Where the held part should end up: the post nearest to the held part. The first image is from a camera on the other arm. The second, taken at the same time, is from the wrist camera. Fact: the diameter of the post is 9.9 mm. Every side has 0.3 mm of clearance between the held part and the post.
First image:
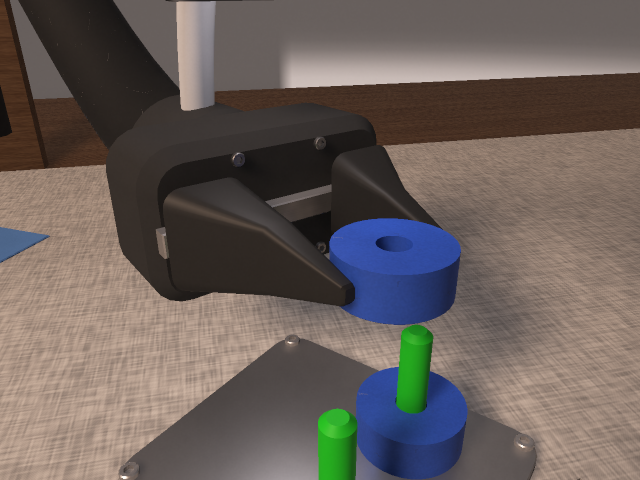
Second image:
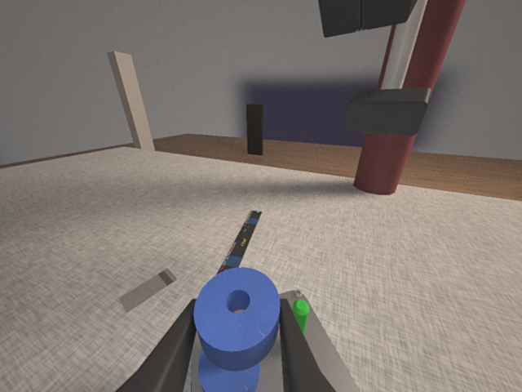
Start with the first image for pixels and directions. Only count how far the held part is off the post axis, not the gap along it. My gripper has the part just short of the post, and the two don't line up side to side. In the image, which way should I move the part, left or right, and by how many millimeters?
Right, 9 mm

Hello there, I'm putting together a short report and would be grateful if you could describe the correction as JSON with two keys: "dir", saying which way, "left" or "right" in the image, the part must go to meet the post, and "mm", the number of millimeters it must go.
{"dir": "right", "mm": 9}

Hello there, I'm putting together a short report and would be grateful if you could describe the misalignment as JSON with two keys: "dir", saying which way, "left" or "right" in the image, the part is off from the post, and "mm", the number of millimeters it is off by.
{"dir": "left", "mm": 9}

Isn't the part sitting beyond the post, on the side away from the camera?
No
